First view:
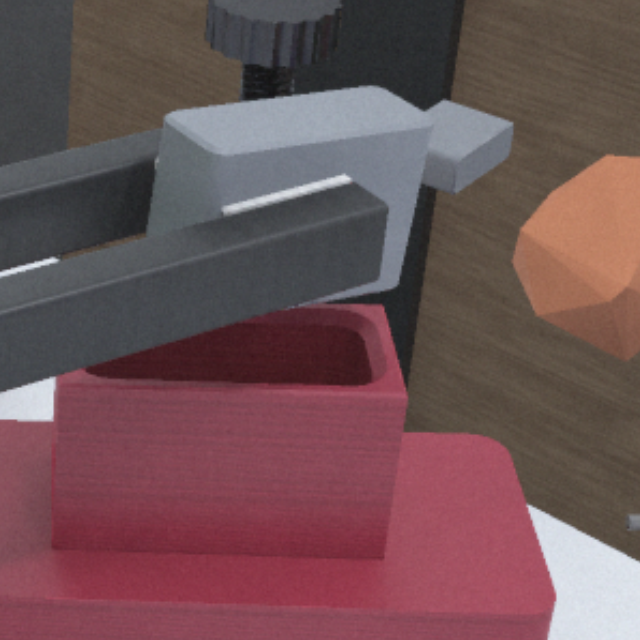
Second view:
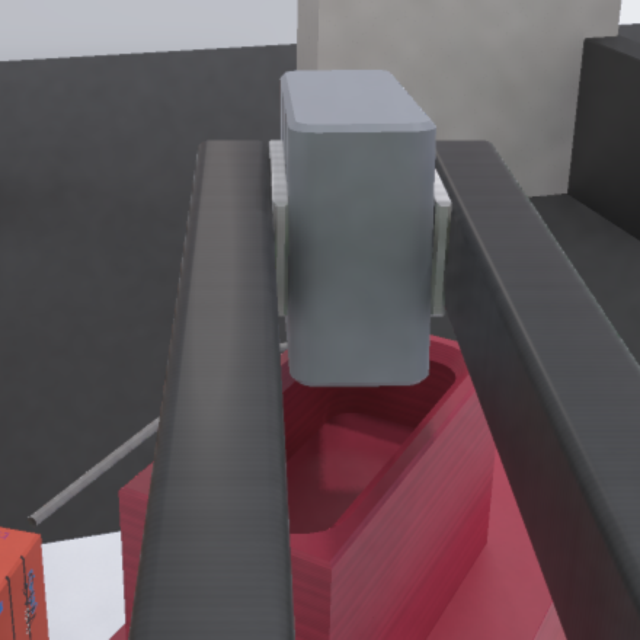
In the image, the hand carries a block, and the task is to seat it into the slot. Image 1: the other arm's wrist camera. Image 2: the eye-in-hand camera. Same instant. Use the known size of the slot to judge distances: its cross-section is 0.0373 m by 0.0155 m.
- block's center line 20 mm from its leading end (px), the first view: x=296, y=146
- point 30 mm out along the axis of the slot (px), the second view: x=340, y=134
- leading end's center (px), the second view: x=345, y=321
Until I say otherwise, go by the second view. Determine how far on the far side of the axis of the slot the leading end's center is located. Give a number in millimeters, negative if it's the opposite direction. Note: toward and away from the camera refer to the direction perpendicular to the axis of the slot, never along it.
4.9
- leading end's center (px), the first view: x=269, y=286
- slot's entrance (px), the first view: x=226, y=342
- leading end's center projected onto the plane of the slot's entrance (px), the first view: x=263, y=339
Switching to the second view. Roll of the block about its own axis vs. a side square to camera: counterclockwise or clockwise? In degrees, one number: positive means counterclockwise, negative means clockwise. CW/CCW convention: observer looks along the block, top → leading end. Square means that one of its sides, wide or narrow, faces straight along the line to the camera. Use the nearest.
5
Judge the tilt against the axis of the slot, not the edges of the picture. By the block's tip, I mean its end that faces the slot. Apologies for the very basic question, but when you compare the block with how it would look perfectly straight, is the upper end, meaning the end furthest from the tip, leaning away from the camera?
Yes
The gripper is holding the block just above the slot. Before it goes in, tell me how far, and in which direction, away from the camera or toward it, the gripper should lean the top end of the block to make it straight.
6 degrees, toward the camera
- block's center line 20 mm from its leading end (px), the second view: x=347, y=134
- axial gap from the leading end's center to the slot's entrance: 8.1 mm
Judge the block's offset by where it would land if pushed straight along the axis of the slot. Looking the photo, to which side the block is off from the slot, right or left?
Right
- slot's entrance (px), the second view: x=331, y=412
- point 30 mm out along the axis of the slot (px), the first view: x=245, y=138
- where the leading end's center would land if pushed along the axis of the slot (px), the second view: x=343, y=388
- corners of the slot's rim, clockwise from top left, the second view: x=168, y=480, x=344, y=325, x=466, y=356, x=314, y=532
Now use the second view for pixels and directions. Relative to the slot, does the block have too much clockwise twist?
No.
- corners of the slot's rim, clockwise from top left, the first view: x=83, y=307, x=362, y=315, x=378, y=379, x=84, y=371
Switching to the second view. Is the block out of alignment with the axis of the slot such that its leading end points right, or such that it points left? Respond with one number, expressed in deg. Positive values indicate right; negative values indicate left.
1
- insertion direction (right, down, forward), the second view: [0.00, 0.93, 0.37]
